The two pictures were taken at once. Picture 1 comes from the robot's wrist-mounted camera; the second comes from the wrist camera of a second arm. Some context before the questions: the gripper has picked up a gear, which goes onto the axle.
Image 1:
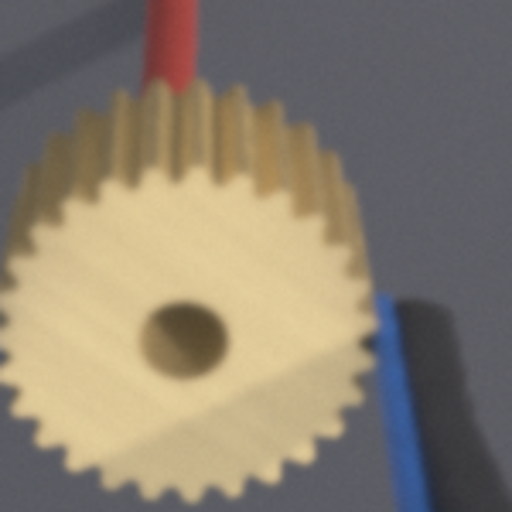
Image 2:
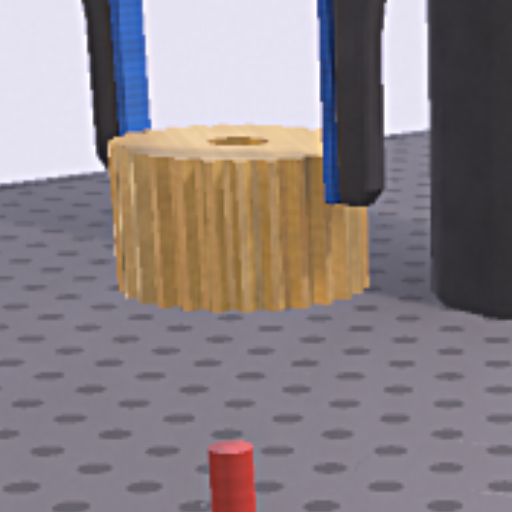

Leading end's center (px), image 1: (185, 238)
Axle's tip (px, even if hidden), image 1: (165, 156)
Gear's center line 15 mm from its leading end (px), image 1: (184, 328)
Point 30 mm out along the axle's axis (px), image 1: (158, 314)
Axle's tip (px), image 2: (230, 447)
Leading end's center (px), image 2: (244, 284)
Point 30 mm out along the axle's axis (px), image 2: (216, 205)
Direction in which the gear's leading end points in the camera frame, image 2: [-0.02, 0.93, 0.37]
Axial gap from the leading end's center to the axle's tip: 0.020 m
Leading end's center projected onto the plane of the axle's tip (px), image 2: (253, 446)
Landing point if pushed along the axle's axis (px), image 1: (187, 138)

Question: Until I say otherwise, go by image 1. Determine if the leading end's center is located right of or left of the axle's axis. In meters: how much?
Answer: Right, 0.002 m

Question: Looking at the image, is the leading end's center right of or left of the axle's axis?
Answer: Right

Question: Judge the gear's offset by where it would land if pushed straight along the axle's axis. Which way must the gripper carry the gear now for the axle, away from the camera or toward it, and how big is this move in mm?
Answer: Away from the camera, 2 mm.

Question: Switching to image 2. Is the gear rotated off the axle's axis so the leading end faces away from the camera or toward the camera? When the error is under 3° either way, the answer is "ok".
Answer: ok

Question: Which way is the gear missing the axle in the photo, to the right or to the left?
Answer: It's missing it to the right.

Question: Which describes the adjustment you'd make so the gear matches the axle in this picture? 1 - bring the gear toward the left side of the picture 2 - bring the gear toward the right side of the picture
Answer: 1
